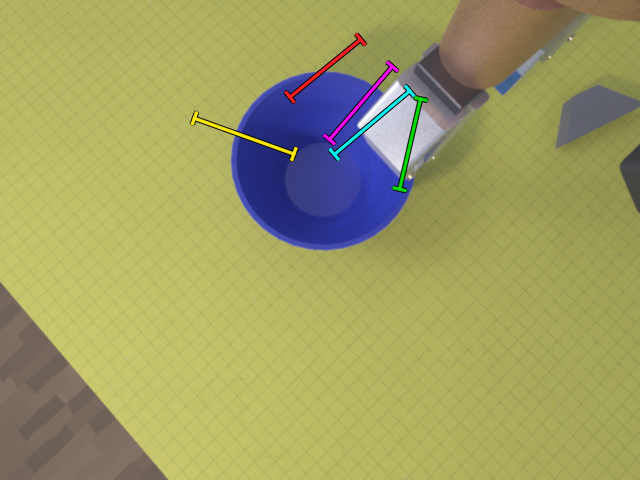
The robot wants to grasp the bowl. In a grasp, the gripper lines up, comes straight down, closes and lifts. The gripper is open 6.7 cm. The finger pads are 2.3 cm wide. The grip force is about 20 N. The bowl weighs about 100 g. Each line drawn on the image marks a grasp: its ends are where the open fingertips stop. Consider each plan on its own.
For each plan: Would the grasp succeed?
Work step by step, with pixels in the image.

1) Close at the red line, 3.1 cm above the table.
Open fingertips: (289, 97) and (360, 39)
Way in: a finger hits the bowl at (286, 80).
Answer: No.

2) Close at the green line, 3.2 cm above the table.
Open fingertips: (399, 189) and (420, 98)
Way in: a finger hits the bowl at (412, 184).
Answer: No.
